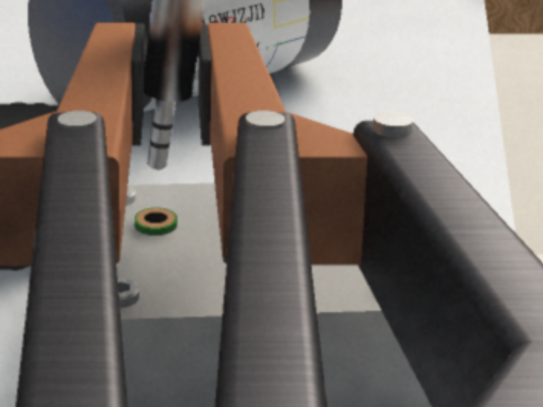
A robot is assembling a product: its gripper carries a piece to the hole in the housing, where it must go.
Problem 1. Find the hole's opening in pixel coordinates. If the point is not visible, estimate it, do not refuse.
(155, 217)
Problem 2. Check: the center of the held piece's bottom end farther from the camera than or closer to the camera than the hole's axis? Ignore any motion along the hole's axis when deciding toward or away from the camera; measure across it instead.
Farther
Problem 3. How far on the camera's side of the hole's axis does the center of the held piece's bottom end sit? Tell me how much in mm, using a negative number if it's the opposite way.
-3
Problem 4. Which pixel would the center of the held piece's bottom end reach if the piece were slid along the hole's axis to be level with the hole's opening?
(156, 210)
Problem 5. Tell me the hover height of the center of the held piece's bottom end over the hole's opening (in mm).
8 mm
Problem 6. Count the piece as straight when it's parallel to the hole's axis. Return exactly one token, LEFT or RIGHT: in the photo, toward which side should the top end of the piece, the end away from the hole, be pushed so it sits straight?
LEFT
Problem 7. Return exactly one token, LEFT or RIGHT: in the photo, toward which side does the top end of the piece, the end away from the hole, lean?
RIGHT
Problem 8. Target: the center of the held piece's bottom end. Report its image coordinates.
(156, 167)
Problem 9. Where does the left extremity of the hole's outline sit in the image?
(143, 217)
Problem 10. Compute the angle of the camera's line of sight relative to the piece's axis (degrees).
64°
